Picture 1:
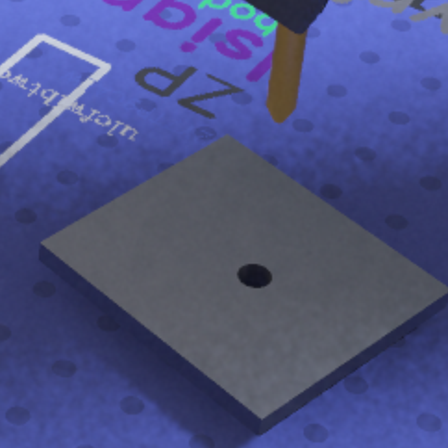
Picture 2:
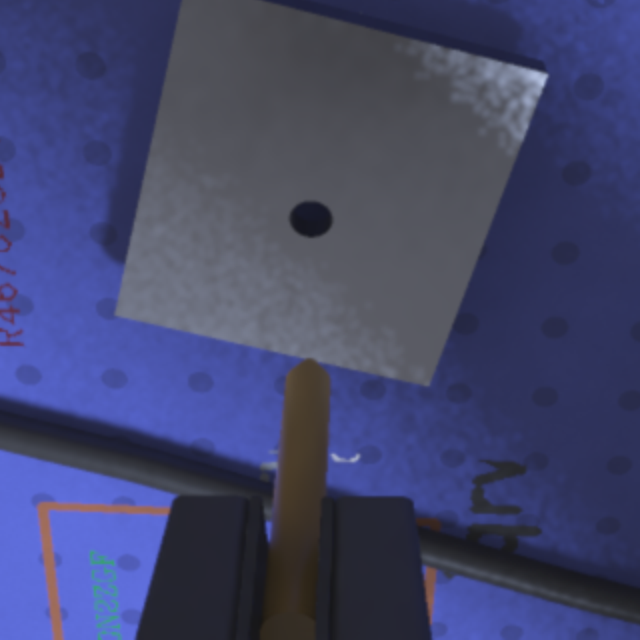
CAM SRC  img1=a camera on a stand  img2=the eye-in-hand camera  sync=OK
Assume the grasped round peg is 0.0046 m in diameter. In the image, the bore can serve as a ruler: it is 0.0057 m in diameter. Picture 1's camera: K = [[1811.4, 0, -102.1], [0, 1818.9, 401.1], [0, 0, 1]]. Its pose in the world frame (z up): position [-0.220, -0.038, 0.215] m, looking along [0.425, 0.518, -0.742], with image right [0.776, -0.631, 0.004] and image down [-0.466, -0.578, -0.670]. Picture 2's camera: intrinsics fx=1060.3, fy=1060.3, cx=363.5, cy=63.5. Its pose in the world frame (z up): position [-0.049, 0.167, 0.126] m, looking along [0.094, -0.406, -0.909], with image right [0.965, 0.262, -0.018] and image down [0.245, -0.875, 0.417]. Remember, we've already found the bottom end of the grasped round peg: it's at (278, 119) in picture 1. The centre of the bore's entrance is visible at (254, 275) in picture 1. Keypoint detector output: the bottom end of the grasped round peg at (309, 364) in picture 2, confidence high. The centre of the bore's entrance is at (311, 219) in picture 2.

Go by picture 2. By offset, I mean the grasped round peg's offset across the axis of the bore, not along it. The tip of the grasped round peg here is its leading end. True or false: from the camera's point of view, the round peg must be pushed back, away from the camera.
True
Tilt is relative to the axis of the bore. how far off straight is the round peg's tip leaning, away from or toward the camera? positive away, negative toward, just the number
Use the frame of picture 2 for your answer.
+3°
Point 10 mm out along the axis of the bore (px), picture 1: (264, 230)
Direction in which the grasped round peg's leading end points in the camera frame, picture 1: [0.03, 0.71, 0.71]
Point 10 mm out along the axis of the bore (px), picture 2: (305, 264)
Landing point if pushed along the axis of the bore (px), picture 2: (324, 206)
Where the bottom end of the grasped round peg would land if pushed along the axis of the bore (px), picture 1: (249, 264)
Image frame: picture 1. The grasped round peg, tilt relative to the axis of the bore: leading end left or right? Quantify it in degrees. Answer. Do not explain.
3 degrees right
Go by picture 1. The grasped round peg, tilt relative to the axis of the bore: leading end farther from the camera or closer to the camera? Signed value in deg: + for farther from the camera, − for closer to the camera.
-2
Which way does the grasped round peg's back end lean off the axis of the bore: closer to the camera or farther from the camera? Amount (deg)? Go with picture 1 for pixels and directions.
2 degrees farther
